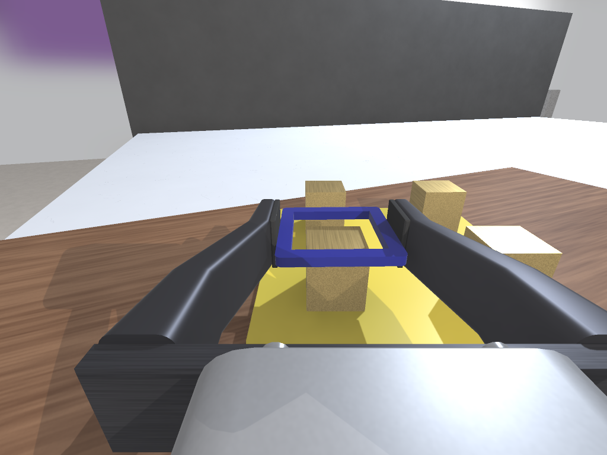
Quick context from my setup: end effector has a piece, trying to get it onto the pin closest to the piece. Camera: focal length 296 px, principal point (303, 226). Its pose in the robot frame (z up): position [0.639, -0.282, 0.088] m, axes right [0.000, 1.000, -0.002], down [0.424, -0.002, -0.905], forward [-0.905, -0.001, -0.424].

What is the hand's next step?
It's lined up and straight, so slide it straight on.
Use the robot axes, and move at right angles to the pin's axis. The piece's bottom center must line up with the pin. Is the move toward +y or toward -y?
+y
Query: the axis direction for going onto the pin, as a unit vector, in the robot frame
[0.00, 0.00, -1.00]
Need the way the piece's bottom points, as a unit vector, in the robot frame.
[0.00, 0.01, -1.00]
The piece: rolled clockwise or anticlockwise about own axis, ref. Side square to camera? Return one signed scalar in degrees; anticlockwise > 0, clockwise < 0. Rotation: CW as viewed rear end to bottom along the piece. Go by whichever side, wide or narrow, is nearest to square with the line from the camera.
6
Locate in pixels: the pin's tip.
(335, 238)
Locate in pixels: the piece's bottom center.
(334, 236)
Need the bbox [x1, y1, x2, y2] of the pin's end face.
[306, 226, 371, 253]
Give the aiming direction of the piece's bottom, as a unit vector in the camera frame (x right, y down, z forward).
[0.01, 0.90, 0.43]
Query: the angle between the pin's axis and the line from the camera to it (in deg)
63°
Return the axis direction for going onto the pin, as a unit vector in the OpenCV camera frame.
[0.00, 0.91, 0.42]
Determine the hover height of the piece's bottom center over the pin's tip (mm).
2.2 mm
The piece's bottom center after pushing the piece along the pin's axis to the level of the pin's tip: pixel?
(334, 241)
